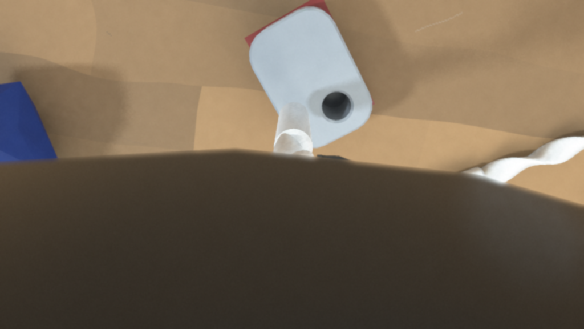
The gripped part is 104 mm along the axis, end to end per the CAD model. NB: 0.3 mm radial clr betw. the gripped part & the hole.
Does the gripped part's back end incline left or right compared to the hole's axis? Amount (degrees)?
right, 1°
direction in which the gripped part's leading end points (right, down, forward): [0.01, -0.31, 0.95]
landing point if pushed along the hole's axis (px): [294, 108]
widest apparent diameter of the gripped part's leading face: 24 px
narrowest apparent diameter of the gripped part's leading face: 23 px
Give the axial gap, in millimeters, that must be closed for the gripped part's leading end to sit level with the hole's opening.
Can't tell exactly from nearly end-on: about 3 to 24 mm. A side view would help.
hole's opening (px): [336, 106]
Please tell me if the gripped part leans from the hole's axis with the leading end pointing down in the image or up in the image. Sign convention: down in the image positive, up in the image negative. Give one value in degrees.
2
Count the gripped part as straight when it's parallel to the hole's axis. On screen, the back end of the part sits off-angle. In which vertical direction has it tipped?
Up
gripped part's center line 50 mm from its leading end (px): [293, 151]
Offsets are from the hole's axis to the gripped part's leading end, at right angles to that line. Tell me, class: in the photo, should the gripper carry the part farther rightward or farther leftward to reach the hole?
It should carry it farther rightward.
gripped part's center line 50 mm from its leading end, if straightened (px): [290, 156]
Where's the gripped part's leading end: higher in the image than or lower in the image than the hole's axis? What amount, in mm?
lower, 1 mm
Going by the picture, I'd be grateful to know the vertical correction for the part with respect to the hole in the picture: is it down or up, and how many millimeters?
Up, 1 mm
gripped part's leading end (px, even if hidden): [293, 116]
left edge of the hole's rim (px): [321, 106]
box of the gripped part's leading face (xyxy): [282, 104, 305, 127]
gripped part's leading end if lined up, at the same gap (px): [338, 114]
